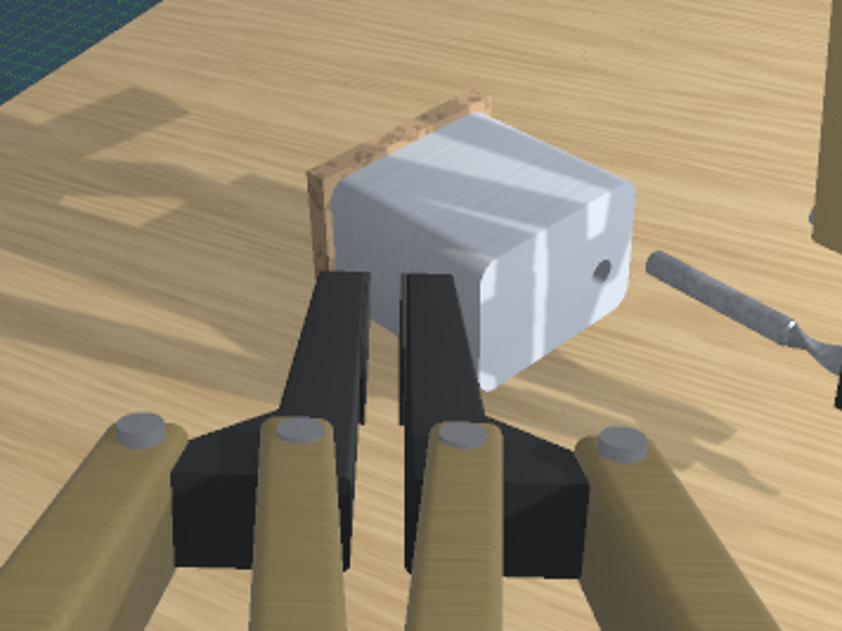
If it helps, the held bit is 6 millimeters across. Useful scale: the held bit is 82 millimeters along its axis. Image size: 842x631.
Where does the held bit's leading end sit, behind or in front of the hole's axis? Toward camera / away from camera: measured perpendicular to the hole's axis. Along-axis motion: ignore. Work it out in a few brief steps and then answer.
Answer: Leading end at (652, 261), hole at (601, 272)
Gap along the axis ≈ 11.9 mm
Pushed straight in, it lands at (611, 240)
Its miss has a component of 6.8 px toward the viewer
Scale that way ≈ 2.21 px/mm
Offset = 6.8 / 2.21 = 3.1 mm
So: in front

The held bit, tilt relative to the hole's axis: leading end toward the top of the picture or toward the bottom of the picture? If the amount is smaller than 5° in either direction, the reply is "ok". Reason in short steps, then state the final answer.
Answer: Leading end at (652, 261)
30 mm back along its center line: (763, 320)
If it were straight, that would be at (766, 317)
The difference has a component of 3.2 px toward the bottom of the picture
At about 4.8 px/mm, that's 3.2 / 4.8 = 0.7 mm
Its back end leans asin(0.7 / 30) = 1° that way, so its leading end points toward the top of the picture
So: ok

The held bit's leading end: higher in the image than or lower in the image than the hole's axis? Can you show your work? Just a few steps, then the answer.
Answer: Leading end at (652, 261), hole at (601, 272)
Gap along the axis ≈ 11.9 mm
Pushed straight in, it lands at (611, 240)
Its miss has a component of 33.2 px toward the top of the picture
Scale that way ≈ 4.39 px/mm
Offset = 33.2 / 4.39 = 7.6 mm
So: higher
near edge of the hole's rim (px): (595, 269)
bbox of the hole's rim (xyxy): [592, 259, 611, 286]
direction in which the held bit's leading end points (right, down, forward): [-0.66, -0.45, 0.61]
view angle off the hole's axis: 60°
